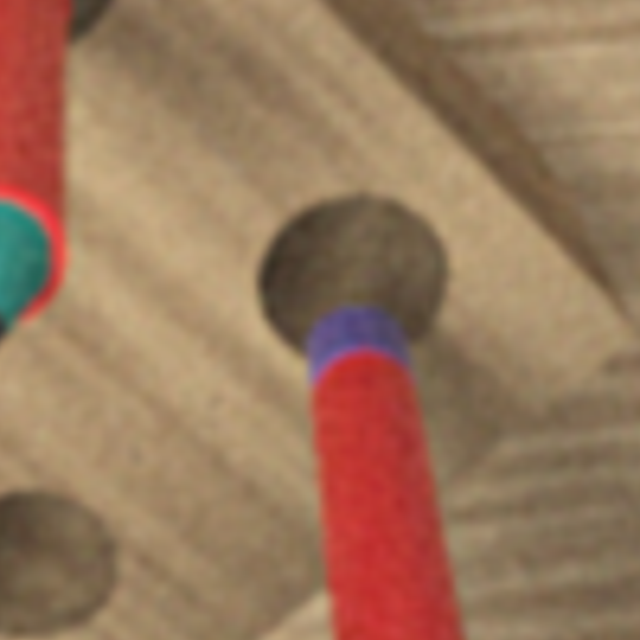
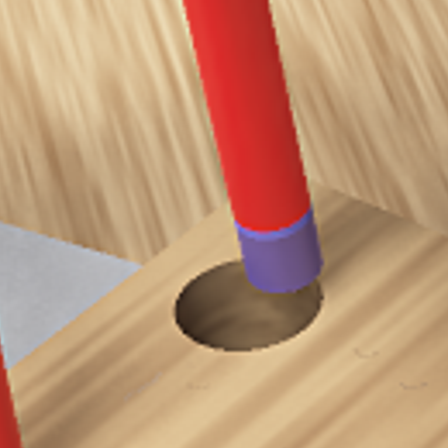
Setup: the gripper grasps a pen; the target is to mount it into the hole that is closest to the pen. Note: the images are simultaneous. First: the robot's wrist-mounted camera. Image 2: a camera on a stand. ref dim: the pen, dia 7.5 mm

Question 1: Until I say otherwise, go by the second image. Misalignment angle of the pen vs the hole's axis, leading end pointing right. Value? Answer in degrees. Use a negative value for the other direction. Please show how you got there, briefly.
Leading end at (286, 273)
30 mm back along its center line: (232, 32)
If it were straight, that would be at (250, 16)
The difference has a component of 19.8 px left
At about 11.15 px/mm, that's 19.8 / 11.15 = 1.8 mm
Its tail end leans asin(1.8 / 30) = 3° that way, so its leading end points right
=> 3
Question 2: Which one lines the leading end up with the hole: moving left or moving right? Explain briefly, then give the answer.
Leading end at (286, 273), hole at (248, 303)
Gap along the axis ≈ 3.0 mm
Pushed straight in, it lands at (289, 297)
Its miss has a component of 41.4 px right
Scale that way ≈ 10.39 px/mm
Offset = 41.4 / 10.39 = 4.0 mm
=> Left
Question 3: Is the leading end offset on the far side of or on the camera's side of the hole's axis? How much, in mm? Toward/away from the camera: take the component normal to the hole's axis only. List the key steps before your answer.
The second image: leading end at (286, 273), hole at (248, 303)
The first image: leading end at (356, 347), hole at (353, 282)
Let g be the gap along the axis, d the offset away from the second image's camera, and s the offset to the right in the second image
s ≈ 4.0 mm
In the second image it looks 2.3 mm out along the axis: 0.78 g + 0.62 d - 0.01 s = 2.3
In the first image it looks -1.1 mm across the axis (right is positive): 0.96 d - 0.28 s = -1.1
Solving: g = 3.0 mm, d = 0.0 mm
=> 0.0 mm
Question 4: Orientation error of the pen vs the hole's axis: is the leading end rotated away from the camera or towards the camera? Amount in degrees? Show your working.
If it were straight, the pen would be seen about 52° from end-on
It's seen about 48° from end-on
Its tail end leans 52 - 48 = 4° towards the camera, so its leading end points away from the camera
=> Away, 4°
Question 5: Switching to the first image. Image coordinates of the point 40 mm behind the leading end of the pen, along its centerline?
(397, 631)
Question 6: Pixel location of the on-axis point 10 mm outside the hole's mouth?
(370, 343)
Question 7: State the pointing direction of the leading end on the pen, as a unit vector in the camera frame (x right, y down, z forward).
[-0.07, -0.57, 0.82]
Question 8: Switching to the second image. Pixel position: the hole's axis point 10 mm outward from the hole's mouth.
(236, 222)
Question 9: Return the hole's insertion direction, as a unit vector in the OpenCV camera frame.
[0.01, 0.80, 0.60]
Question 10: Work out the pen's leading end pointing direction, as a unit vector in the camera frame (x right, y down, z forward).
[0.06, 0.75, 0.66]
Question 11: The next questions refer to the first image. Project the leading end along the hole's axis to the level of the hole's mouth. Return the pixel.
(351, 329)
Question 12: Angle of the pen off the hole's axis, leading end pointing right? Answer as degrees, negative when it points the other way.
3
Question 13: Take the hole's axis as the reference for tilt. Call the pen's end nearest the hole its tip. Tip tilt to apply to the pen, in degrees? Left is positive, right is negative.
+3°
